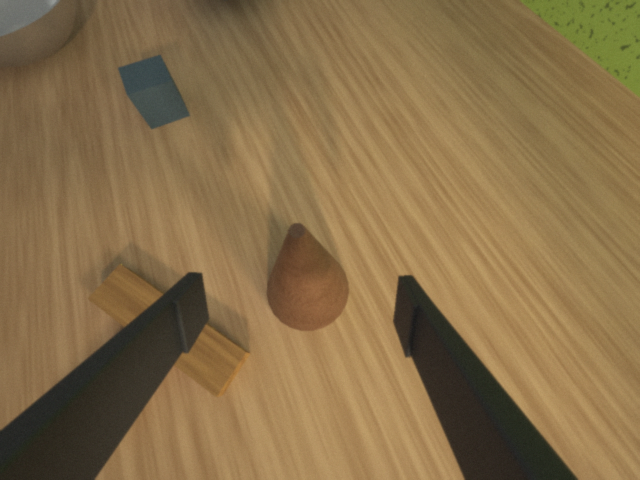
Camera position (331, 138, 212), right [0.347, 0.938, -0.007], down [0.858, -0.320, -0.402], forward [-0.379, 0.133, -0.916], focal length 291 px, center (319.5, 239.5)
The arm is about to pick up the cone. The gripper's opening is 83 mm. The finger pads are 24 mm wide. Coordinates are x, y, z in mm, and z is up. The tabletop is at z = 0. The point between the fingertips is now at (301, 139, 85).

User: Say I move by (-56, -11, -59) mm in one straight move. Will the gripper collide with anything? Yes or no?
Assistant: Yes
